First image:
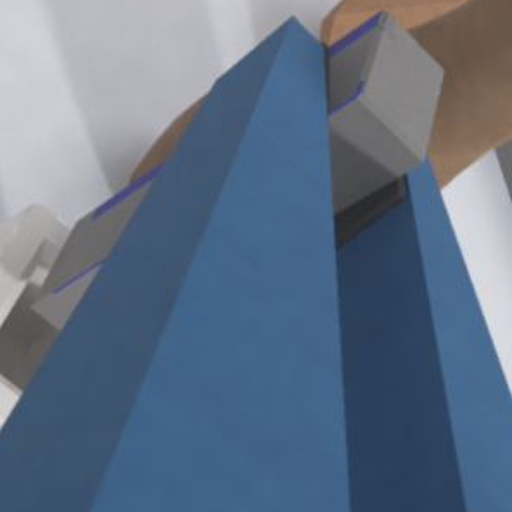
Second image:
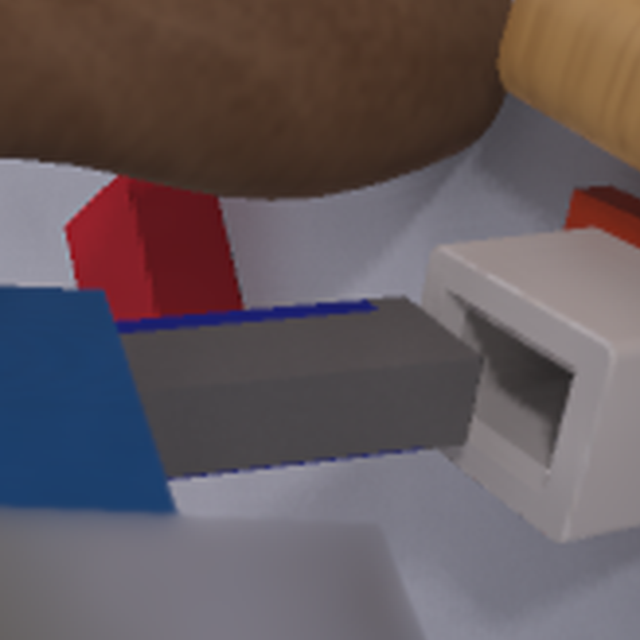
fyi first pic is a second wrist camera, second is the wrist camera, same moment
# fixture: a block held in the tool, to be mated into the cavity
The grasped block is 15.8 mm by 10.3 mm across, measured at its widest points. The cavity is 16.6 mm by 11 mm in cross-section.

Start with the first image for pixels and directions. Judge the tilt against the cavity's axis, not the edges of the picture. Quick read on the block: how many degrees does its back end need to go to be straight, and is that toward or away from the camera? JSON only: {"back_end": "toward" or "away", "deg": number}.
{"back_end": "toward", "deg": 5}

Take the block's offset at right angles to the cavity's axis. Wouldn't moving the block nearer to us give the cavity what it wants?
Yes

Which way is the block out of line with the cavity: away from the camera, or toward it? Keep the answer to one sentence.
It is out of line away from the camera.

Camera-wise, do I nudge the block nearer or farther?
nearer

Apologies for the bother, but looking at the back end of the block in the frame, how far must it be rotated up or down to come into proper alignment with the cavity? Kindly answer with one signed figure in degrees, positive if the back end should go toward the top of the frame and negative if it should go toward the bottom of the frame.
-4°

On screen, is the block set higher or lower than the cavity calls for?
higher

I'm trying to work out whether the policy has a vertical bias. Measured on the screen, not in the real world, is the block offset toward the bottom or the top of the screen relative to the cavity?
Top
